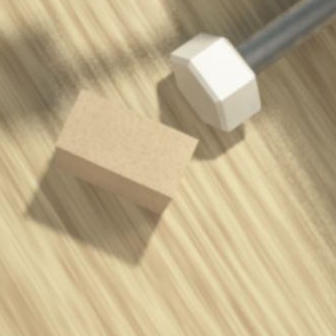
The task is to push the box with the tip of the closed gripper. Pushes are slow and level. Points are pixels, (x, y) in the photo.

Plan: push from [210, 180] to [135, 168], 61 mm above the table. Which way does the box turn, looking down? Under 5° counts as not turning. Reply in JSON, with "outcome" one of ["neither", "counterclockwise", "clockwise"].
{"outcome": "clockwise"}
